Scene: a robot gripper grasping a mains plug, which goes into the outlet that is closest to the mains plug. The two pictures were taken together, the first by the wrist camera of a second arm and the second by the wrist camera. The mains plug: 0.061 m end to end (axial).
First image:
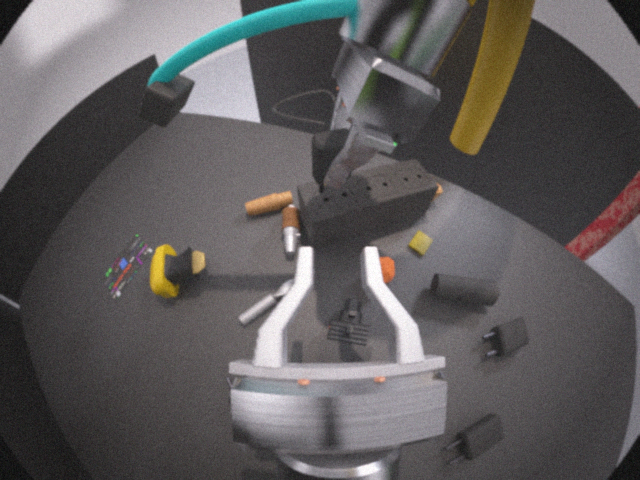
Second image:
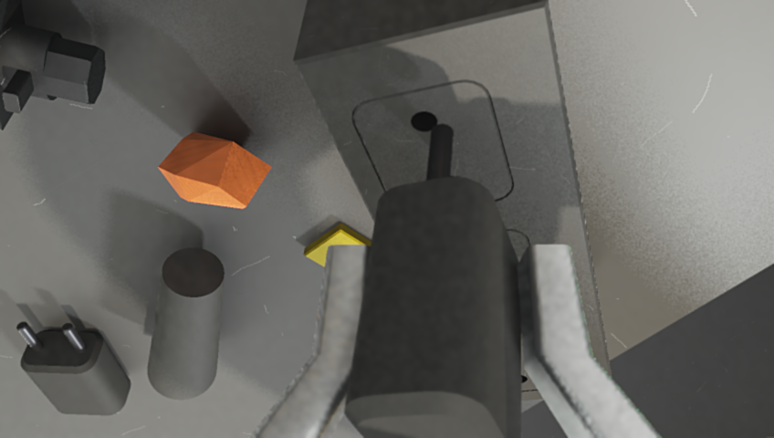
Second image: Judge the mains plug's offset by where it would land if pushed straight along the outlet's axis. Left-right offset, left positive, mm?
-4.3 mm
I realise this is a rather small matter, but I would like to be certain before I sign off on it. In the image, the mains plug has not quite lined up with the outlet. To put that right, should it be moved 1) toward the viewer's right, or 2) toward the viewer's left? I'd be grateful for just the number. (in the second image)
2
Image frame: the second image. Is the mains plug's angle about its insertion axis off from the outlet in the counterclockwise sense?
Yes.
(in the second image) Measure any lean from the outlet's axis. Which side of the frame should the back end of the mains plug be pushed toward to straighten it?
Right
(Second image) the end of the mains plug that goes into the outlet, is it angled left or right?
right
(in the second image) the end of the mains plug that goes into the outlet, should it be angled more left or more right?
left
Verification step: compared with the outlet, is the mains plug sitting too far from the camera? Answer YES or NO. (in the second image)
NO
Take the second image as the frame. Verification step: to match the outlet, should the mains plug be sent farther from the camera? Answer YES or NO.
YES
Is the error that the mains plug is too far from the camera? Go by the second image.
No
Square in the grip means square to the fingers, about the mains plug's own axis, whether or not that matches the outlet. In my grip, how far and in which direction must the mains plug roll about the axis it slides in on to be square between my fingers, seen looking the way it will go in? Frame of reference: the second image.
21° clockwise
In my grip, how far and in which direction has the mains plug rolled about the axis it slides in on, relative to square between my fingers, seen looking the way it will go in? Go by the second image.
21° counterclockwise
